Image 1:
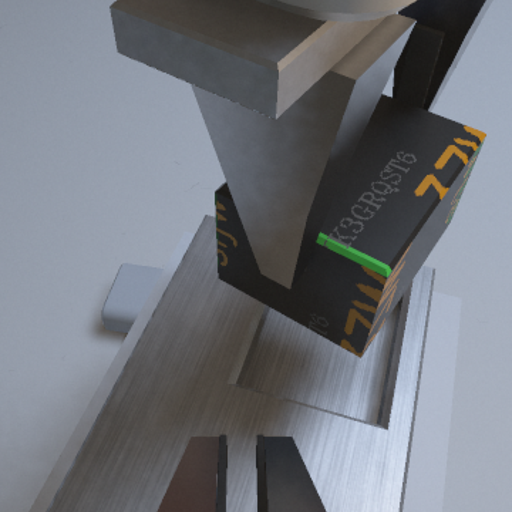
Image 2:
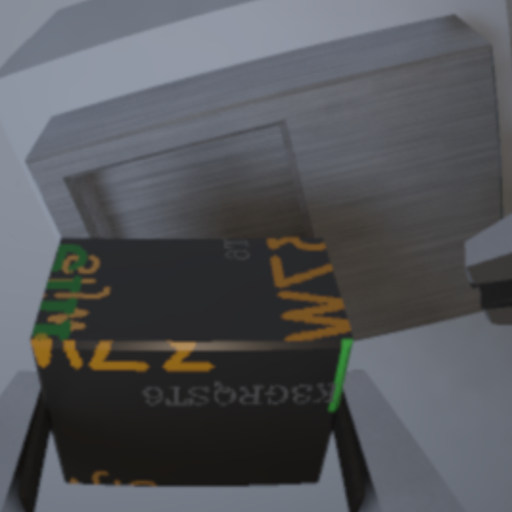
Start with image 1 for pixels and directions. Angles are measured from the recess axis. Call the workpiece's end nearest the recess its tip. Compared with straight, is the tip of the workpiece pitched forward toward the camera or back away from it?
The tip is pitched back away from the camera.
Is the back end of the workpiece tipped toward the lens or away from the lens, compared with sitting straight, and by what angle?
Toward the lens, 3.4°
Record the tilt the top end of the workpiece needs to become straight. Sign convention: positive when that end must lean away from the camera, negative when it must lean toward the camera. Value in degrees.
3.4°
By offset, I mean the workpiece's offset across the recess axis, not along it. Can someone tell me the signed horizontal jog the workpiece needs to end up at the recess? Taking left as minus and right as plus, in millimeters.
+1.3 mm
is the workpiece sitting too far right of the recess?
no
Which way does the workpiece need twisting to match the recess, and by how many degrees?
Counterclockwise, 17.1°
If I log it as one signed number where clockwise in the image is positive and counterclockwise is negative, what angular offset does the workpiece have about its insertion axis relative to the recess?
17.1°
